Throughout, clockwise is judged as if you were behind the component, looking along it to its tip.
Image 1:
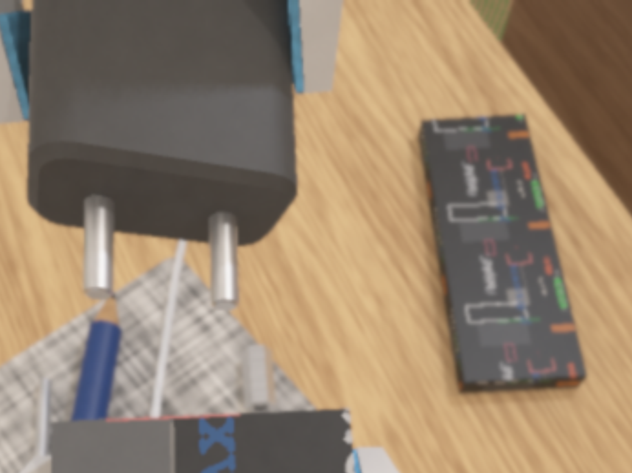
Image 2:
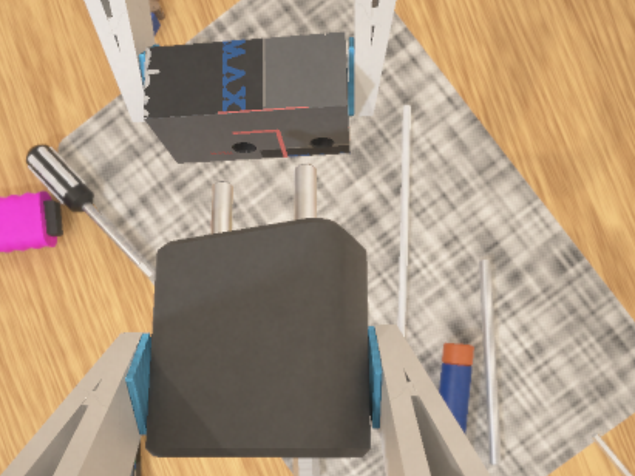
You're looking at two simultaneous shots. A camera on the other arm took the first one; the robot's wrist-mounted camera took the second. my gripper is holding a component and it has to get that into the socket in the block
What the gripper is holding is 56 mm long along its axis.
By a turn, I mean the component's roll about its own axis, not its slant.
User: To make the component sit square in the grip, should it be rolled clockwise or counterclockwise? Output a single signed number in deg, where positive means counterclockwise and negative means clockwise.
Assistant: -23

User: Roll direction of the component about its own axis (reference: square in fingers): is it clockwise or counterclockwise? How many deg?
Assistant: 23 degrees counterclockwise
